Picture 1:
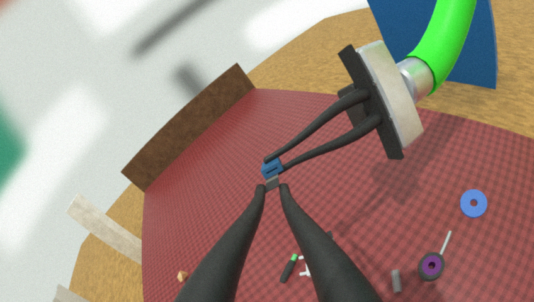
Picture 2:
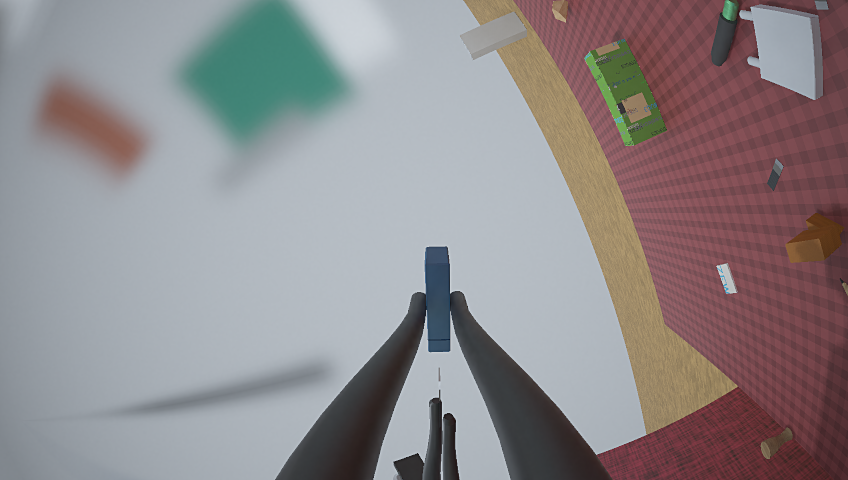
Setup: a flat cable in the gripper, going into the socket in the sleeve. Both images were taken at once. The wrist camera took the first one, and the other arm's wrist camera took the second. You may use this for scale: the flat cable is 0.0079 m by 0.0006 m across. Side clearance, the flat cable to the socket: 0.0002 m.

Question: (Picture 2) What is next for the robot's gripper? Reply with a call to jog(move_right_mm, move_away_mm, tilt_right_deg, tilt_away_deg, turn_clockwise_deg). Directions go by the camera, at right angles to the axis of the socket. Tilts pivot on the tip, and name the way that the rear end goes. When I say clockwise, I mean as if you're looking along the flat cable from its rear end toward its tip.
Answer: jog(0.2, -0.1, 0, 0, 0)
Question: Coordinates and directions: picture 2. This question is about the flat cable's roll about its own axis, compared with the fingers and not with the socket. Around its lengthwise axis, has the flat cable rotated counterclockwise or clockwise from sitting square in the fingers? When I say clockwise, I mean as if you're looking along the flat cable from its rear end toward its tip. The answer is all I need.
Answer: Counterclockwise
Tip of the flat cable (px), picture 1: [272, 176]
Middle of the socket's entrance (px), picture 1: [272, 170]
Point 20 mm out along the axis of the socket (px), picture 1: [272, 178]
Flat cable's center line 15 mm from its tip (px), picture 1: [272, 183]
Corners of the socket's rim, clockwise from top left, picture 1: [266, 172], [277, 167], [277, 168], [267, 174]
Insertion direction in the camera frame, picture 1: [0.02, -0.13, 0.99]
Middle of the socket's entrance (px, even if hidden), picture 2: [439, 339]
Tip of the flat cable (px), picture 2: [439, 374]
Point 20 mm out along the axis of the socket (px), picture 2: [440, 382]
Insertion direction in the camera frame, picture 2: [-0.04, -0.94, -0.33]
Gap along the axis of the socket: 16.1 mm
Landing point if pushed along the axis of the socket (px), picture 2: [438, 339]
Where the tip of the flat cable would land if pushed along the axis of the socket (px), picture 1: [271, 170]
